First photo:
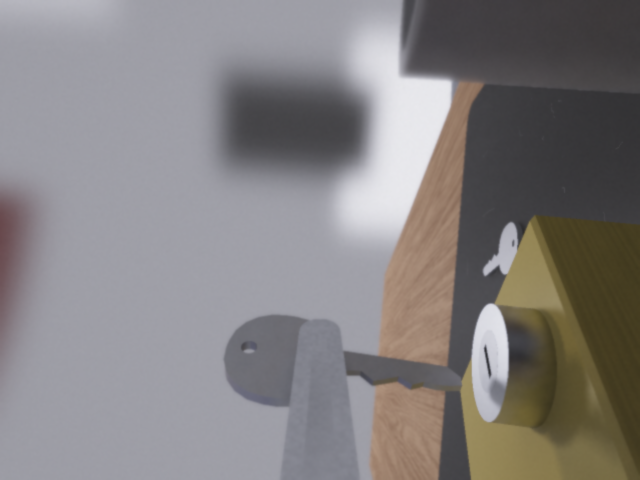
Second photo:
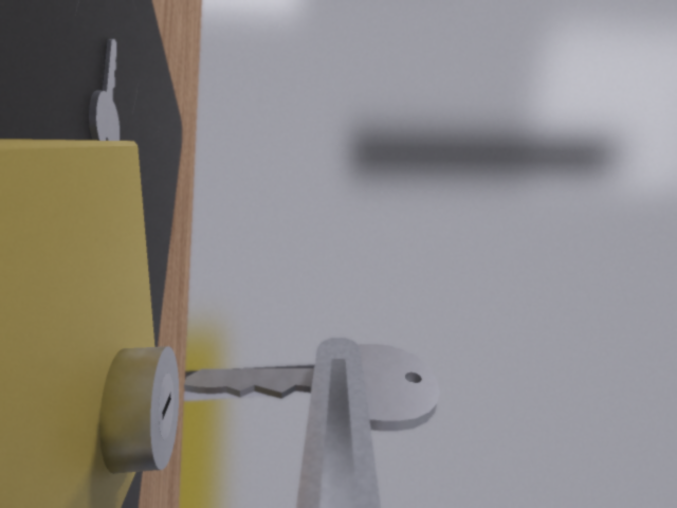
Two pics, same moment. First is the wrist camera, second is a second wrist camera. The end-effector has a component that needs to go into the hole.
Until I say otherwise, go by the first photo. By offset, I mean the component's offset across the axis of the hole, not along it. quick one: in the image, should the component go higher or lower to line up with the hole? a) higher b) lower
a
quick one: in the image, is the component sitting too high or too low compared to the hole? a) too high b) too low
b
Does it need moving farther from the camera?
No.
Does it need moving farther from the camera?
No.
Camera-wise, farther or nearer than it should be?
Farther
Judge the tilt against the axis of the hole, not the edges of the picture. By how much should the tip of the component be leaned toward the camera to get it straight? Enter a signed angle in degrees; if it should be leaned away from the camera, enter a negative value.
2.5°
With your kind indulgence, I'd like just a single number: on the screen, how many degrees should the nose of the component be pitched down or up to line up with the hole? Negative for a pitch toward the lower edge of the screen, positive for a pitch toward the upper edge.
+1.6°
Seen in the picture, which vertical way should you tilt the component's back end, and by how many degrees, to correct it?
Down, 1.6°
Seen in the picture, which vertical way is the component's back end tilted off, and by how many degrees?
Up, 1.6°
